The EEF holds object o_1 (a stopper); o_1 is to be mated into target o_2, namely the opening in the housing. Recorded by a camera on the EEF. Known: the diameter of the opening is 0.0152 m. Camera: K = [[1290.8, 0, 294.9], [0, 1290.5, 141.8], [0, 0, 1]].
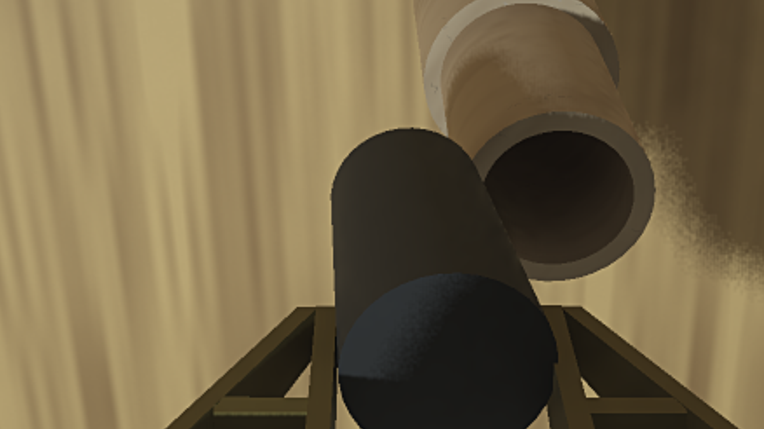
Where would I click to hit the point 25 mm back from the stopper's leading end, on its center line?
(441, 341)

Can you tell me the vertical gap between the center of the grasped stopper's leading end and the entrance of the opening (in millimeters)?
8.6 mm

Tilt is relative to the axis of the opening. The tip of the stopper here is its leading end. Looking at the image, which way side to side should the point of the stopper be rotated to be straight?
Right

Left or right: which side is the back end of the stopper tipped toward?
Right

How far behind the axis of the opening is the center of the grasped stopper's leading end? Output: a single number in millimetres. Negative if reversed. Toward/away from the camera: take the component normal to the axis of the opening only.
-8.1

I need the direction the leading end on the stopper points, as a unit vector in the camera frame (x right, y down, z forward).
[-0.03, -0.39, 0.92]

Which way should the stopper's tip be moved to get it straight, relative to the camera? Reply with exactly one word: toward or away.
toward

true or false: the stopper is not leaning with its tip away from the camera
false

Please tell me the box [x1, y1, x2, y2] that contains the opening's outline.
[480, 130, 634, 264]

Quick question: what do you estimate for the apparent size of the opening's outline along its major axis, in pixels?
155 px

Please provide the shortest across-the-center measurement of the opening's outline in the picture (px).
132 px

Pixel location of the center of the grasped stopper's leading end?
(406, 197)

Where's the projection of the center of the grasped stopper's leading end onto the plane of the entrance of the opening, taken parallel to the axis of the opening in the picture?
(402, 155)

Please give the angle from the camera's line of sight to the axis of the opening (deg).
30.2°

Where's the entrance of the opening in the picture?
(556, 199)
